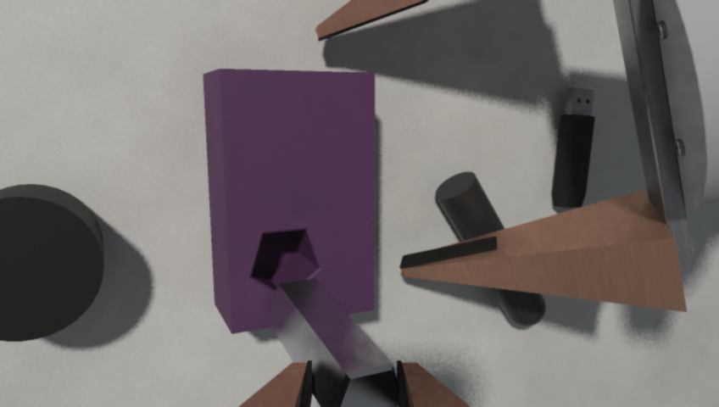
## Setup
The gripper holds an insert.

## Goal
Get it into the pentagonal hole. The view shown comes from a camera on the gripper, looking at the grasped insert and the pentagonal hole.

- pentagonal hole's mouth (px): x=286, y=261
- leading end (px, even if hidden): x=295, y=303
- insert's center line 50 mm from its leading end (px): x=362, y=392
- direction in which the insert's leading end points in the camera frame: [-0.42, -0.27, 0.87]
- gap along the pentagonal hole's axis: 1.1 mm
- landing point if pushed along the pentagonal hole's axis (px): x=294, y=302
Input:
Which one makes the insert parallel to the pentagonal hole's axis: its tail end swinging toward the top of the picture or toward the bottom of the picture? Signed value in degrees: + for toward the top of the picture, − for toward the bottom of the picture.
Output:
6
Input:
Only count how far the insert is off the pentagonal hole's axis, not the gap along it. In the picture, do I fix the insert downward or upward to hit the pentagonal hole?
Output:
Fix it upward in the picture.
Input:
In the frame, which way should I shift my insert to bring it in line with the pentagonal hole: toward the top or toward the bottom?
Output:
top
